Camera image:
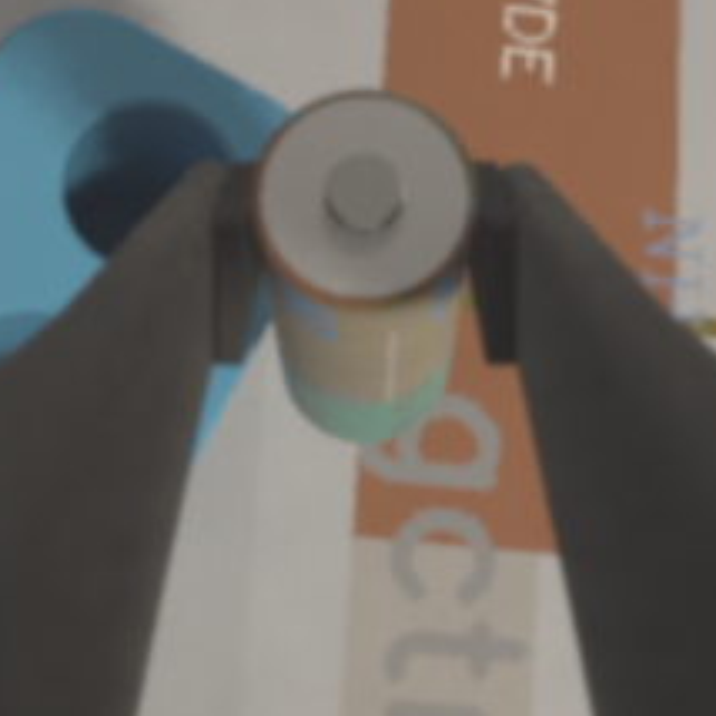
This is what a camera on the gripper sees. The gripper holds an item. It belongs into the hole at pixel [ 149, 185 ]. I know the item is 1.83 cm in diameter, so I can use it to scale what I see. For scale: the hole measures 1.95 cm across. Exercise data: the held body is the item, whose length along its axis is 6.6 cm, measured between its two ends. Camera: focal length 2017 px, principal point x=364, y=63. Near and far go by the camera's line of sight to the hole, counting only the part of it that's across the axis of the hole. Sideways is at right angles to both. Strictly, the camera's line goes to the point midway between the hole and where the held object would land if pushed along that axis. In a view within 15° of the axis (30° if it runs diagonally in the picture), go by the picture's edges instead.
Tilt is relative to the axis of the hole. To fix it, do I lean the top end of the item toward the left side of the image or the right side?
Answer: Right side
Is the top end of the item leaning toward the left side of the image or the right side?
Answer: Left side
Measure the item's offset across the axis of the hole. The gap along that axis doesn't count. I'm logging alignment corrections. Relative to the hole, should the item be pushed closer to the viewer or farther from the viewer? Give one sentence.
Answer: It should be pushed farther from the viewer.
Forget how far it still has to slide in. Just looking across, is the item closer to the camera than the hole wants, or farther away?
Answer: closer
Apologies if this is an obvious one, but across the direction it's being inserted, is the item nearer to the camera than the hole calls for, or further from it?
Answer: nearer
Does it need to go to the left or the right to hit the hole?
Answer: left
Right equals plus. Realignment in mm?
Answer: -31 mm
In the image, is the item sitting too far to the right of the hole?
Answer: Yes
